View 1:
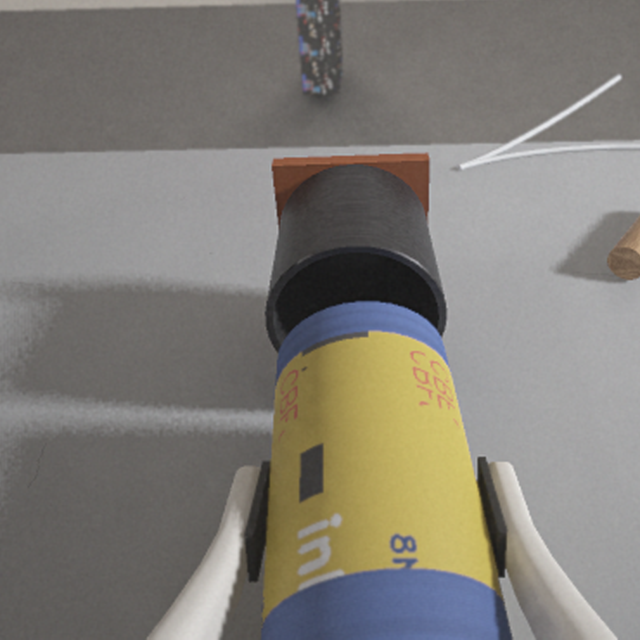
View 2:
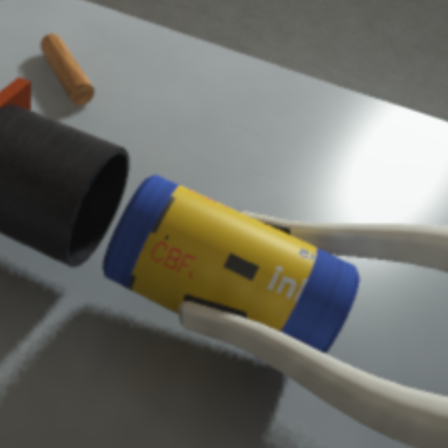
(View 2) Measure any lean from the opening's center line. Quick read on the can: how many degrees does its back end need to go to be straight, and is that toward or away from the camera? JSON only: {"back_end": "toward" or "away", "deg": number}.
{"back_end": "toward", "deg": 5}
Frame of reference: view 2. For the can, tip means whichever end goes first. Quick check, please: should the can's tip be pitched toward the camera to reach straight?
No
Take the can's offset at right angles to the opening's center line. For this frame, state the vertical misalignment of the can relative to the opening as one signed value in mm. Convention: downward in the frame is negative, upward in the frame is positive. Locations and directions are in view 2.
-1.2 mm
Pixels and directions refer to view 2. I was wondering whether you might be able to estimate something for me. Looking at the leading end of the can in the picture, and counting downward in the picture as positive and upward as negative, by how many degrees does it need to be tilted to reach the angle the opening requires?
+2°
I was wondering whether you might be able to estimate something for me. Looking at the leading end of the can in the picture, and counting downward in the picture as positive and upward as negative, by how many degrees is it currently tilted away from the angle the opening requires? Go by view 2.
-2°
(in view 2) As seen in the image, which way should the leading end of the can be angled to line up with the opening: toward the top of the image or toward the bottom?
bottom
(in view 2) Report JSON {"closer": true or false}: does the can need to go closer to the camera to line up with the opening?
{"closer": true}
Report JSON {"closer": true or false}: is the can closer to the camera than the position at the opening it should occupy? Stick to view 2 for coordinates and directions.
{"closer": false}
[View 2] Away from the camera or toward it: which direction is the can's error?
Away from the camera.
